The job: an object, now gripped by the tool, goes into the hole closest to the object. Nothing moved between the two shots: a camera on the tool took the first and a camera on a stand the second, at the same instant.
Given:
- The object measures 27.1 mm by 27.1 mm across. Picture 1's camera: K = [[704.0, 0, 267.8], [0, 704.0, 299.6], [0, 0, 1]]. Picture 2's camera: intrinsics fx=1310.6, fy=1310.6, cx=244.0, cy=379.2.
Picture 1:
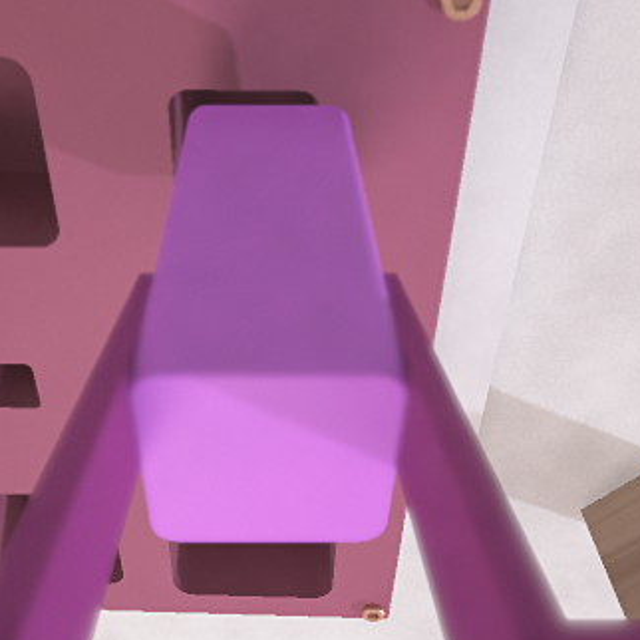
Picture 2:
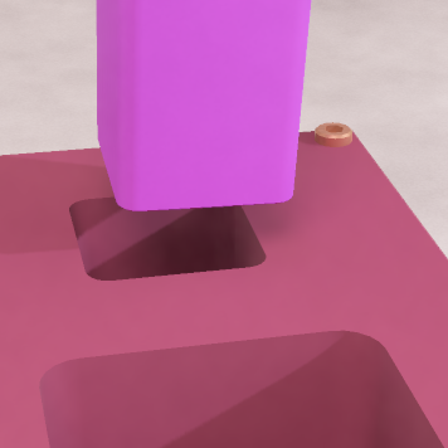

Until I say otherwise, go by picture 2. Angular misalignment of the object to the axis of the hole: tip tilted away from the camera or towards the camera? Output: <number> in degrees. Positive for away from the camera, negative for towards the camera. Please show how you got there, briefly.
If it were straight, the object would be seen about 65° from end-on
It's seen about 62° from end-on
Its tail end leans 65 - 62 = 3° towards the camera, so its tip points away from the camera
Answer: 3

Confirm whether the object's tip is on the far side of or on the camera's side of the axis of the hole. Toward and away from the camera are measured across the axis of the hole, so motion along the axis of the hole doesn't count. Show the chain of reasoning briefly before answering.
Picture 2: tip at [192, 165], hole at [164, 231]
Picture 1: tip at [268, 177], hole at [244, 162]
Let g be the gap along the axis, d the offset away from picture 2's camera, and s the offset to the right in picture 2
s ≈ 4.5 mm
In picture 2 it looks 10.2 mm out along the axis: 0.89 g + 0.46 d - 0.01 s = 10.2
In picture 1 it looks 1.9 mm out along the axis: 0.39 g - 0.92 d + 0.02 s = 1.9
Solving: g = 10.3 mm, d = 2.4 mm
Answer: far side

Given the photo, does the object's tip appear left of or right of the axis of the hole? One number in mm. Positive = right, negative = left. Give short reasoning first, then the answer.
Tip at [192, 165], hole at [164, 231]
Gap along the axis ≈ 10.3 mm
Pushed straight in, it lands at [192, 224]
Its miss has a component of 28.1 px right
Scale that way ≈ 6.24 px/mm
Offset = 28.1 / 6.24 = 4.5 mm
Answer: 4.5
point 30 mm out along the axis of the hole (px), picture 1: [233, 237]
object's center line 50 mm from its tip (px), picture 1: [268, 368]
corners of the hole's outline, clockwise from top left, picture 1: [166, 89], [320, 91], [314, 228], [177, 226]
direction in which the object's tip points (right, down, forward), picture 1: [0.00, -0.61, 0.79]
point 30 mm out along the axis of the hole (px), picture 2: [161, 49]
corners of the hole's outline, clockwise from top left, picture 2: [66, 200], [231, 186], [271, 265], [88, 283]
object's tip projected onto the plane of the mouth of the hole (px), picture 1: [270, 155]

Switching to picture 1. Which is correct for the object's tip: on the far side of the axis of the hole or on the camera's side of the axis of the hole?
camera's side

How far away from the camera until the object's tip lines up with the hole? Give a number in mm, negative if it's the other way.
2.1
